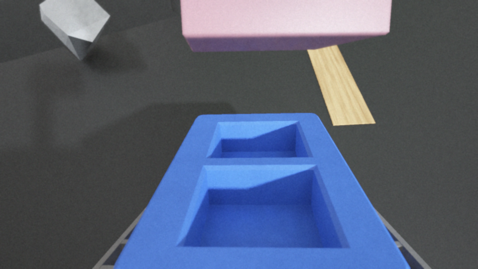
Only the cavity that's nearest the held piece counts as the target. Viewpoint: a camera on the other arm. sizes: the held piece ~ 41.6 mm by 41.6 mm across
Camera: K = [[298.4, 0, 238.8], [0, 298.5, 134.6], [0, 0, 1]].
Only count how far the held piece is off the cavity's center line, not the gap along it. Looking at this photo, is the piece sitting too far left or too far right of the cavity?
It's sitting too far right.
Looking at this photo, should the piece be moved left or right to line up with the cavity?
It should be moved left.
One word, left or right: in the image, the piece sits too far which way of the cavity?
right
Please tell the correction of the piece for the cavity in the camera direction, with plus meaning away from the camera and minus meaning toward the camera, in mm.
+3.3 mm
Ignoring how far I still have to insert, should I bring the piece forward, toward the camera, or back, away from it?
I should bring it back.
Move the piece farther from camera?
Yes
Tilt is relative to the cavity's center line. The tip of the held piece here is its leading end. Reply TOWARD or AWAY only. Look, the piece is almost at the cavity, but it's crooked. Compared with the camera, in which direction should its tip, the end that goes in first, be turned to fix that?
AWAY
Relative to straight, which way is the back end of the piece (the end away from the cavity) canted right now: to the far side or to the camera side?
Far side
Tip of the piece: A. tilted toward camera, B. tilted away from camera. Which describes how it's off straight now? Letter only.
A
